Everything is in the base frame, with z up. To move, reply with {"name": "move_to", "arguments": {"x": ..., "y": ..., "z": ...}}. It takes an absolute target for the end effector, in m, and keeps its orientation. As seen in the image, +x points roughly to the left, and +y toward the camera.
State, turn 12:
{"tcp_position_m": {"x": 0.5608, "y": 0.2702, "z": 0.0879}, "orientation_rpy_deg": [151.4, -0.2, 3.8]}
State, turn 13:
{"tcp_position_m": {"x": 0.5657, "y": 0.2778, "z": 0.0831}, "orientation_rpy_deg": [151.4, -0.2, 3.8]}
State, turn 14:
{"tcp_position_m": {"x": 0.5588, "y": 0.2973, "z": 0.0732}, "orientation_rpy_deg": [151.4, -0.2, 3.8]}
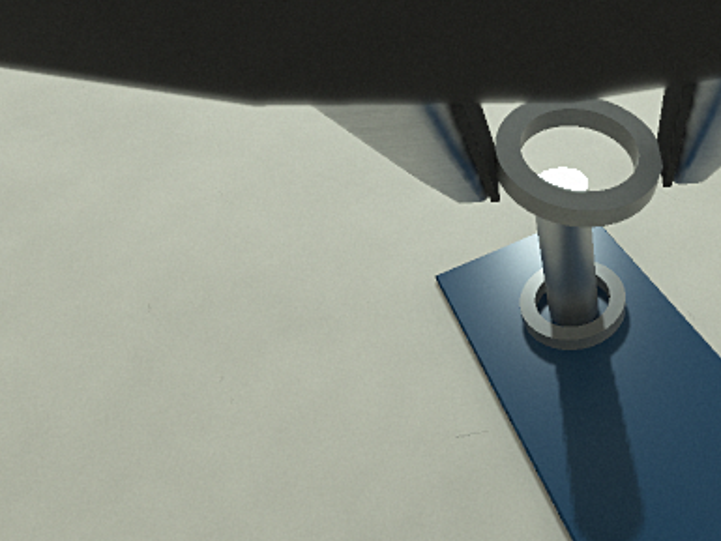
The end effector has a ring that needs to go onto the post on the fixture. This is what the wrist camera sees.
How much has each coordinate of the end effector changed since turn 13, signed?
{"x": -0.0069, "y": 0.0195, "z": -0.0099}
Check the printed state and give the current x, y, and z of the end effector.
{"x": 0.5588, "y": 0.2973, "z": 0.0732}
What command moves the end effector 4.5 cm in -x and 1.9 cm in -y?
{"name": "move_to", "arguments": {"x": 0.5138, "y": 0.2783, "z": 0.0732}}
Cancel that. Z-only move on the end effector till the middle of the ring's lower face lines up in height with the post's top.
{"name": "move_to", "arguments": {"x": 0.5588, "y": 0.2973, "z": 0.0444}}
